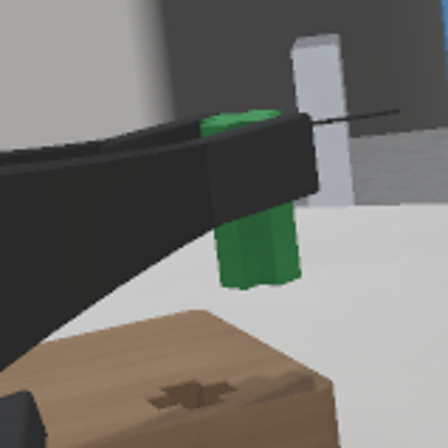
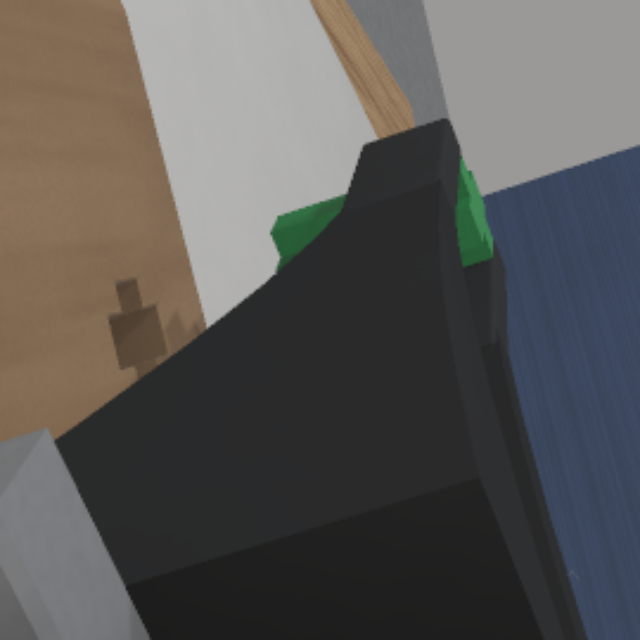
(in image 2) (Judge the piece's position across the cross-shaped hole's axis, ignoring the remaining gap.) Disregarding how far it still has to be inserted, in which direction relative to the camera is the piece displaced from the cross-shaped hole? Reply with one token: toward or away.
away
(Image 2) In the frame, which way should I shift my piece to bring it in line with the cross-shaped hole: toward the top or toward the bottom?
bottom
